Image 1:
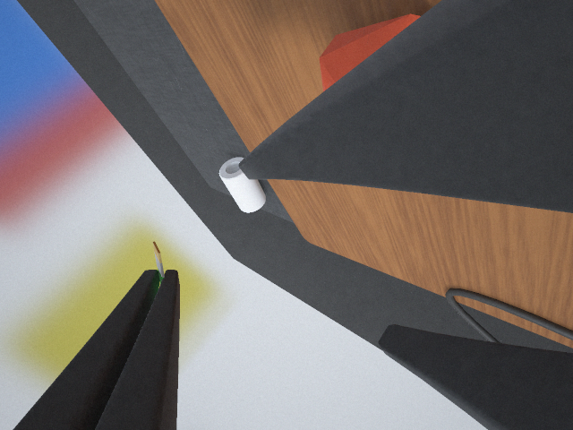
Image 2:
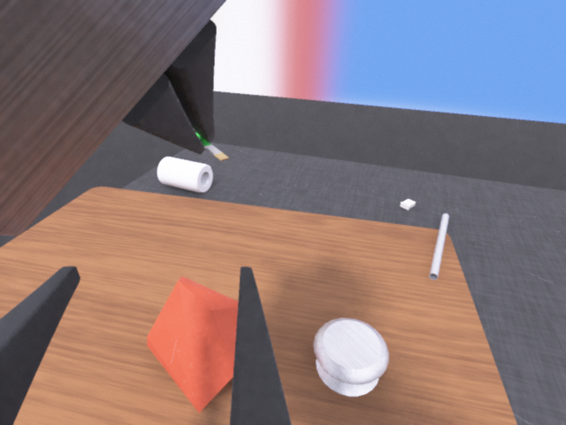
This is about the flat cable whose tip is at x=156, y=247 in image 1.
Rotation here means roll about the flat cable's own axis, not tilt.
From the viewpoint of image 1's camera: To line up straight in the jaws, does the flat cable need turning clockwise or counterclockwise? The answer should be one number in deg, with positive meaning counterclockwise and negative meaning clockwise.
-28.3
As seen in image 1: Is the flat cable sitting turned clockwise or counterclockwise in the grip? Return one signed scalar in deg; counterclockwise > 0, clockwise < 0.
+28.3
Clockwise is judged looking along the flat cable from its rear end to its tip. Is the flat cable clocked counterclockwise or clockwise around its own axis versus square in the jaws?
Clockwise
